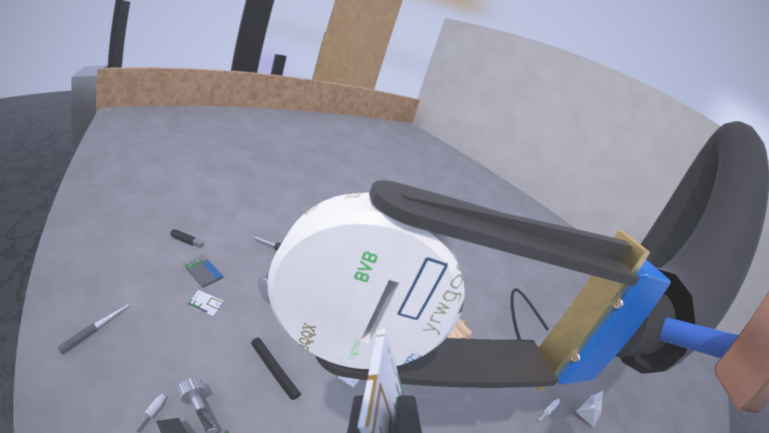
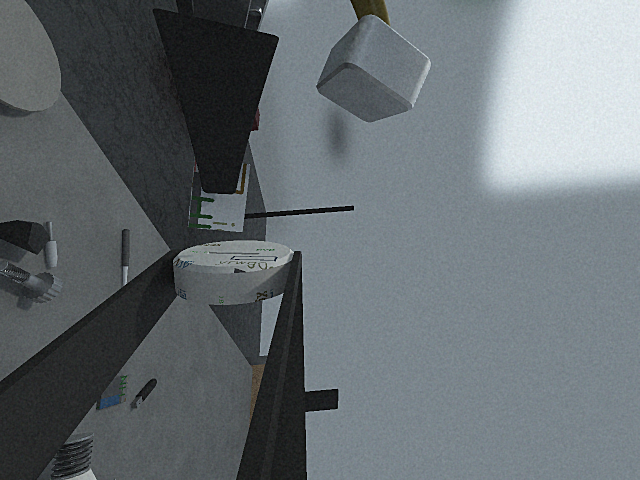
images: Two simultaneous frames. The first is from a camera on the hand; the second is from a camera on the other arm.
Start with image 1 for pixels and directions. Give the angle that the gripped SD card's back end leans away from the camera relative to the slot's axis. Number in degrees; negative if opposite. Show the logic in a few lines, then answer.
Leading end at [391, 363]
20 mm back along its center line: [384, 419]
If it were straight, that would be at [391, 426]
The difference has a component of 6.4 px toward the camera
At about 2.12 px/mm, that's 6.4 / 2.12 = 3.0 mm
Its back end leans asin(3.0 / 20) = 9° that way, so its leading end points away from the camera
Answer: -9
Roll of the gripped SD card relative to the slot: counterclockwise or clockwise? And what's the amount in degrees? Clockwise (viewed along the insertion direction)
counterclockwise, 34 deg
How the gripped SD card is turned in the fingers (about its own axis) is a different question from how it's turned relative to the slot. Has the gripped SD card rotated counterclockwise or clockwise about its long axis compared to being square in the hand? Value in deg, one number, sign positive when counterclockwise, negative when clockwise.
13
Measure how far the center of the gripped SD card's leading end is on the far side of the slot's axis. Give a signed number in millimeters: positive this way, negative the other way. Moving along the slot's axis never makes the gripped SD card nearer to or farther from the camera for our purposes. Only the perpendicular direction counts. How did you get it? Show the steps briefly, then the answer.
Image 1: leading end at [391, 363], slot at [378, 314]
Image 2: leading end at [216, 229], slot at [233, 253]
Let g be the gap along the axis, d the offset away from image 1's camera, and s the offset to the right in image 1
s ≈ 4.0 mm
In image 1 it looks 13.5 mm out along the axis: 0.65 g + 0.76 d - 0.02 s = 13.5
In image 2 it looks 11.1 mm out along the axis: 0.97 g - 0.01 d - 0.24 s = 11.1
Solving: g = 12.5 mm, d = 7.2 mm
Answer: 7.2
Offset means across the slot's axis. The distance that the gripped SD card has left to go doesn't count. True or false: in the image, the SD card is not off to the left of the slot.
True
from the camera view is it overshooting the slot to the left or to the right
to the right
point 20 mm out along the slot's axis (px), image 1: [375, 367]
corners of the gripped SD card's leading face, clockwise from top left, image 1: [377, 328], [385, 327], [403, 393], [396, 394]
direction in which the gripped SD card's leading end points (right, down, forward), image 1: [0.09, -0.25, 0.96]
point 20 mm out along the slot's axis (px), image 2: [231, 212]
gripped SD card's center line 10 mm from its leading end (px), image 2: [218, 208]
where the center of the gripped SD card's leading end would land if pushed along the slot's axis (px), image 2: [217, 256]
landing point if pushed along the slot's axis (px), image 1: [391, 332]
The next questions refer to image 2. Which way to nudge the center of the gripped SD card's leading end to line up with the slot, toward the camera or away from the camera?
away
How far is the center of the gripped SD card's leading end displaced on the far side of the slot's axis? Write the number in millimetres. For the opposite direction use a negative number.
-4.1
